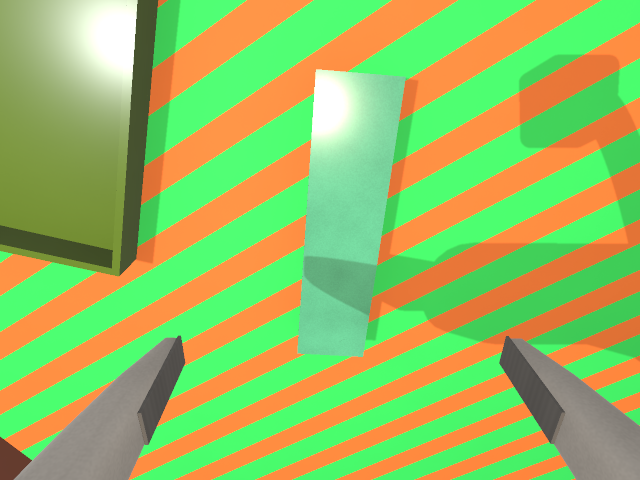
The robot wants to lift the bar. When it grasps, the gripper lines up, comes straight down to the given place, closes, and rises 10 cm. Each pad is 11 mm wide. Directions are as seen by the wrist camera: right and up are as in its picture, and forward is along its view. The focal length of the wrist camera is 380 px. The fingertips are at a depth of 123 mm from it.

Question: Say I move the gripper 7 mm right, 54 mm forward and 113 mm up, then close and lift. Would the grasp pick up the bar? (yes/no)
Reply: yes
